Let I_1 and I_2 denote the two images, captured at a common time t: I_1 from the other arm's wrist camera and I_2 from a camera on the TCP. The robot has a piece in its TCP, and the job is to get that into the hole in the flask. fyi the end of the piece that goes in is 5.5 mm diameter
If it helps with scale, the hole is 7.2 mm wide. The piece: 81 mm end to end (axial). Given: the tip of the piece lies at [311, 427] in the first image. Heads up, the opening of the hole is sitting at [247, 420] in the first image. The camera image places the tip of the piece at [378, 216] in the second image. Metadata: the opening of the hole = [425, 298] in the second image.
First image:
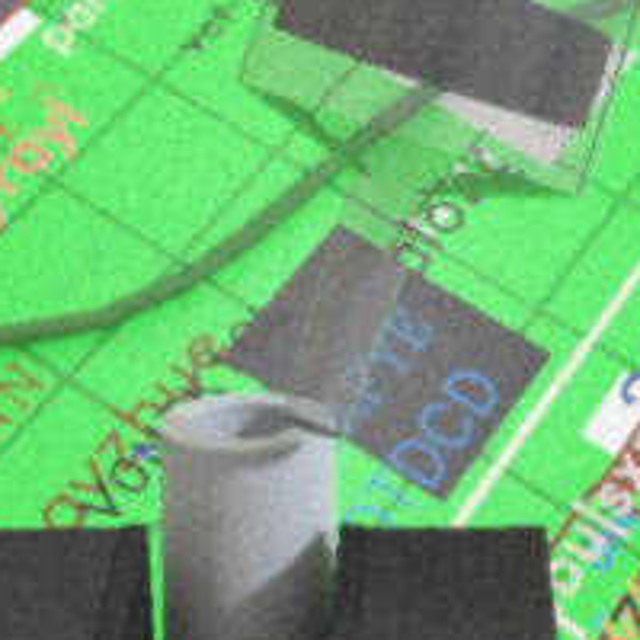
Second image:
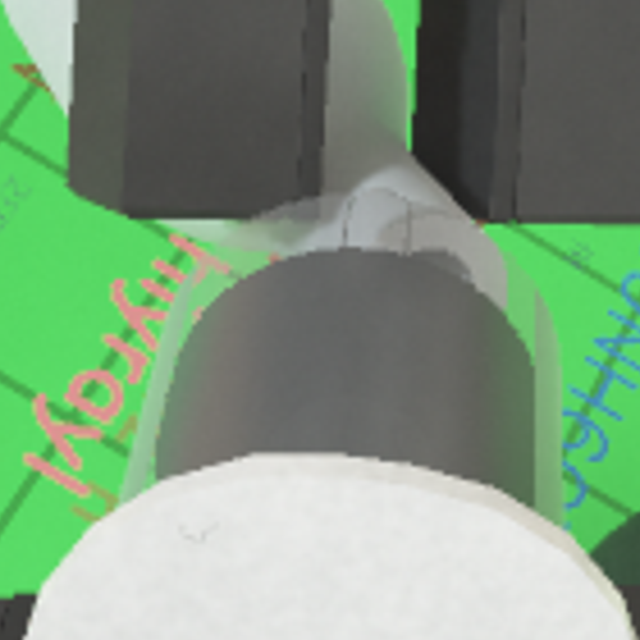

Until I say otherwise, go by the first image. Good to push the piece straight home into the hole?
No. Tilt the piece's rear end 19° to the left and 9° toward the viewer, pivoting on its tip. Shift the piece 4 mm to the left and 7 mm away from the viewer. Then push it straight in.
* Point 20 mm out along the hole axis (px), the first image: [244, 129]
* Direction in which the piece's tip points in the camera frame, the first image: [-0.32, 0.95, -0.07]
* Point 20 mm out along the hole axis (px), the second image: [525, 417]
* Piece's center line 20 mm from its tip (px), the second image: [359, 377]
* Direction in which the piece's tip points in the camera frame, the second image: [-0.04, -0.37, 0.93]
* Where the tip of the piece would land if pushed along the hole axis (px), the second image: [371, 208]
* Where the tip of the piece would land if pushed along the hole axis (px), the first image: [311, 452]
